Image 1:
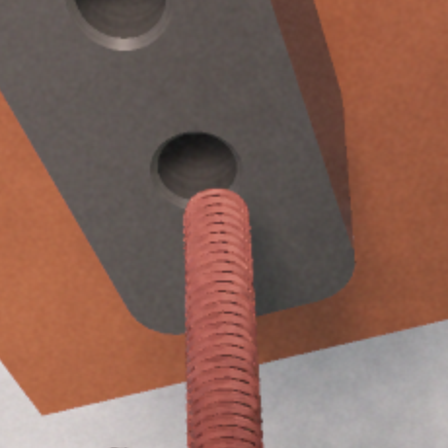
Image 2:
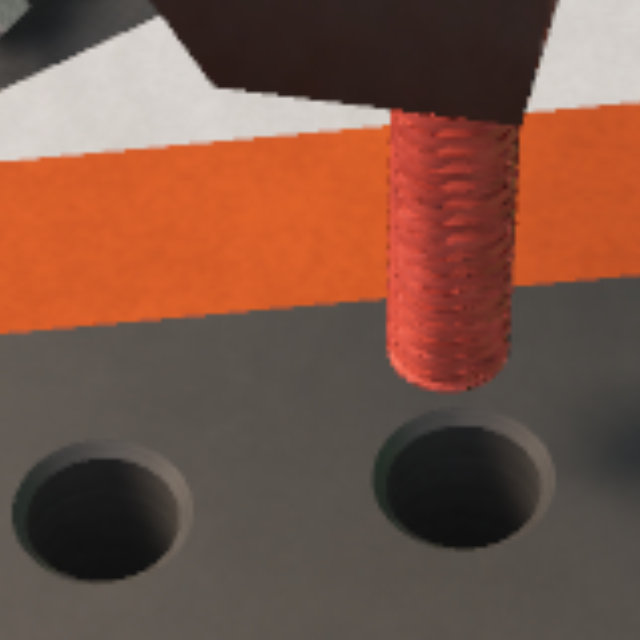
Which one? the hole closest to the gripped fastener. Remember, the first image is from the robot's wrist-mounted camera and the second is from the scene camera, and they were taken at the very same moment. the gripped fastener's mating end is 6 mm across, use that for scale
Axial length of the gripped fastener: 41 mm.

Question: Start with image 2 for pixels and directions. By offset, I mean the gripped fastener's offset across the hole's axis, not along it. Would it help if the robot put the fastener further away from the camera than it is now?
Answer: No
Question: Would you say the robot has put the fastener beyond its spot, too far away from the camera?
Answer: Yes
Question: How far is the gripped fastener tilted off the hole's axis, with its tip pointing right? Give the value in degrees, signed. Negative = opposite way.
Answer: -1
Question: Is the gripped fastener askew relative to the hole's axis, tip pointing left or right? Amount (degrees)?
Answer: 1 degree left
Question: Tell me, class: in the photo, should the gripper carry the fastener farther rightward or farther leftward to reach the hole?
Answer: It should carry it farther rightward.
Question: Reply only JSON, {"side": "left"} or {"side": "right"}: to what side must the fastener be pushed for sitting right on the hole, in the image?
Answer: {"side": "right"}
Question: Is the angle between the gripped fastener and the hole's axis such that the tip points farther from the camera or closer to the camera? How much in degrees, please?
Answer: 2 degrees closer
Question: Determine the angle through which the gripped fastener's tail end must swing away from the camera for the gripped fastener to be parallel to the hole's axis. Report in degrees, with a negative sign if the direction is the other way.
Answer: -2
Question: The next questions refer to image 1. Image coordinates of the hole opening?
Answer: (196,172)
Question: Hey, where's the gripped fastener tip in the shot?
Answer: (216,213)
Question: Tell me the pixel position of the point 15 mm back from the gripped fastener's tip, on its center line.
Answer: (221,336)
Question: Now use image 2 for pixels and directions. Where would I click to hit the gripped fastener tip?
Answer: (447,348)
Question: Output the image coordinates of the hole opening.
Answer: (463,478)
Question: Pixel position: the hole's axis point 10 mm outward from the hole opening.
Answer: (466,350)
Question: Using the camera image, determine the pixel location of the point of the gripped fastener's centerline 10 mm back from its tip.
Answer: (452,207)
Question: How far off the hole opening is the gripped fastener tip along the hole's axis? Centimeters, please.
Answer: 0.73 cm
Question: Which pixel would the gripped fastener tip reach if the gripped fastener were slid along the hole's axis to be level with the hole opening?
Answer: (446,442)
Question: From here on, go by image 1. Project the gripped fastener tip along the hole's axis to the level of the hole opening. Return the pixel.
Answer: (217,160)
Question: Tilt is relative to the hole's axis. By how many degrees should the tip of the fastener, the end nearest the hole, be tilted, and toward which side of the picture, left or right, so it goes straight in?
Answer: 2° to the right
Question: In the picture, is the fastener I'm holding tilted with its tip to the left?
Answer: Yes
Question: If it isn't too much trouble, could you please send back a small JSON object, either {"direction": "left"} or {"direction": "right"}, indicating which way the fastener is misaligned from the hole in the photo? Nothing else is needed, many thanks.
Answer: {"direction": "right"}
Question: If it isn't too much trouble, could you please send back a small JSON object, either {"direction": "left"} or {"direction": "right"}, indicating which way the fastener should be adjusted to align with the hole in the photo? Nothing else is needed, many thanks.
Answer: {"direction": "left"}
